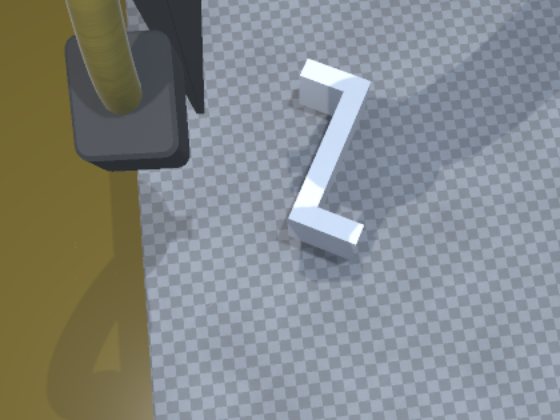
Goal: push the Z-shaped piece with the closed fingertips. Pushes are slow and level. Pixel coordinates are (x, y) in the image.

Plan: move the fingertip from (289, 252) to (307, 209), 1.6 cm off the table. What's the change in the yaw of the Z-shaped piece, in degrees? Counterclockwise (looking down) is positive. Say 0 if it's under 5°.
0
